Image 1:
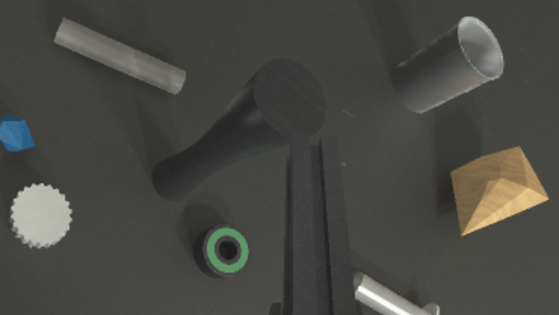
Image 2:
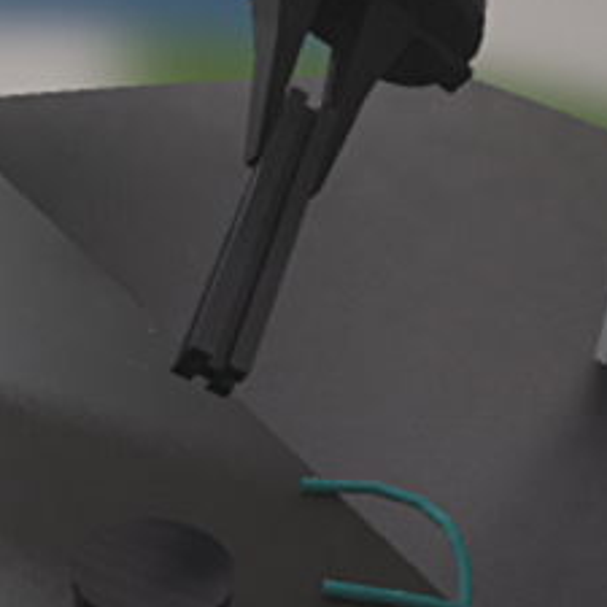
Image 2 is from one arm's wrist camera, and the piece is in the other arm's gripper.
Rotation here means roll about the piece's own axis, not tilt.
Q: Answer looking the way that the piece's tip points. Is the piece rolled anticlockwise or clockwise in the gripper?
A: Clockwise
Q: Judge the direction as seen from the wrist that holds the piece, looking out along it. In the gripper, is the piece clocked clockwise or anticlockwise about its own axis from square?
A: Clockwise
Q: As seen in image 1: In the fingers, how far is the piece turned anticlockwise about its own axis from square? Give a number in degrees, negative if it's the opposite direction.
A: -9
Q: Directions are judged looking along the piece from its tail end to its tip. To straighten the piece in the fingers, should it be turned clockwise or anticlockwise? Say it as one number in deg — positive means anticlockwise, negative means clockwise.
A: 9
